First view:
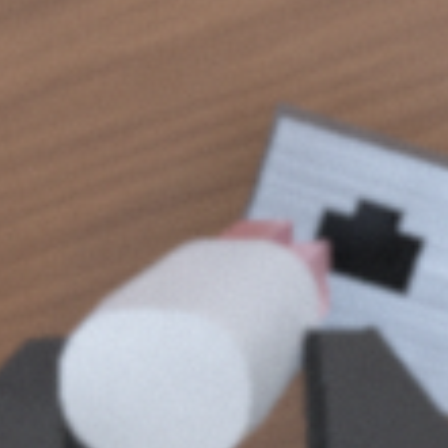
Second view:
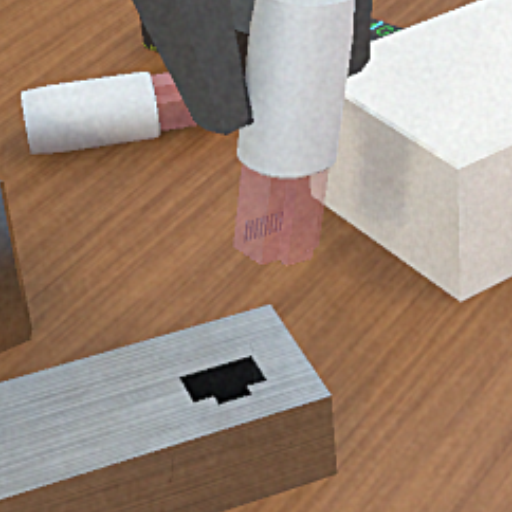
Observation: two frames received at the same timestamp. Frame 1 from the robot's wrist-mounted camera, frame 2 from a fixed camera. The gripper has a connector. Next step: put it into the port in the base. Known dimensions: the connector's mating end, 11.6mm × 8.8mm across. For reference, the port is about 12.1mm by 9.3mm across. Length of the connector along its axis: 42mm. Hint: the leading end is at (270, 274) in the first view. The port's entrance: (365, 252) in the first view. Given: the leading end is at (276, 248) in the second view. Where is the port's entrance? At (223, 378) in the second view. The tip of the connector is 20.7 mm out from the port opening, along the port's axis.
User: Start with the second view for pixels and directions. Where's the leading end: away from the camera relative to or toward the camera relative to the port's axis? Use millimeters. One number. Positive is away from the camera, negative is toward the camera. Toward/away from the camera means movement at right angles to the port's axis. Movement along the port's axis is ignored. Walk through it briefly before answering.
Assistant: The second view: leading end at (276, 248), port at (223, 378)
The first view: leading end at (270, 274), port at (365, 252)
Let g be the gap along the axis, d the offset away from the second view's camera, and s the offset to the right in the second view
s ≈ 10.3 mm
In the second view it looks 18.7 mm out along the axis: 0.78 g + 0.62 d - 0.01 s = 18.7
In the first view it looks -9.5 mm across the axis (right is positive): -0.81 d - 0.59 s = -9.5
Solving: g = 20.7 mm, d = 4.2 mm
Answer: +4.2

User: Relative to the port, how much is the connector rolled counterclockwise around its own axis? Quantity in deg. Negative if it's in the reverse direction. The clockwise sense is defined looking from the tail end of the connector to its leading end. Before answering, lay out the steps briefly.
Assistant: Across its leading end, its midline runs from (247, 257) to (304, 239)
Matched to the port, that would run from (240, 251) to (311, 245)
So it's rolled about 20° counterclockwise
Answer: +20

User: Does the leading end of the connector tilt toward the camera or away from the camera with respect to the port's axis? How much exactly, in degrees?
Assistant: 6° toward

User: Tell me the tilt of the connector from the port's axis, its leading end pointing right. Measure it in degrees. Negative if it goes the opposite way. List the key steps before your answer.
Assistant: Leading end at (276, 248)
30 mm back along its center line: (297, 66)
If it were straight, that would be at (260, 75)
The difference has a component of 38.8 px right
At about 6.96 px/mm, that's 38.8 / 6.96 = 5.6 mm
Its tail end leans asin(5.6 / 30) = 11° that way, so its leading end points left
Answer: -11

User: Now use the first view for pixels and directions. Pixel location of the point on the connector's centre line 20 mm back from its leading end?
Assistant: (223, 320)

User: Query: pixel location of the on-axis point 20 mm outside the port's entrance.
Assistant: (380, 294)

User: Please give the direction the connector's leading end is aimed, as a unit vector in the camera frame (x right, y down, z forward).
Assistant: [0.21, -0.19, 0.96]

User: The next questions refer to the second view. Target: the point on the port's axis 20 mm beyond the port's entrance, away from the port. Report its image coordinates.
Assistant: (210, 274)

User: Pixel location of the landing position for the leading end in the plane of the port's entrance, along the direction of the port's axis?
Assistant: (286, 354)

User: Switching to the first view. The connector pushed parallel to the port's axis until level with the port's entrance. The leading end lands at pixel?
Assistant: (268, 232)

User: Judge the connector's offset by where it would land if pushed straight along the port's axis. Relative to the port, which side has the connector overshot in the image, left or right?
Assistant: Left
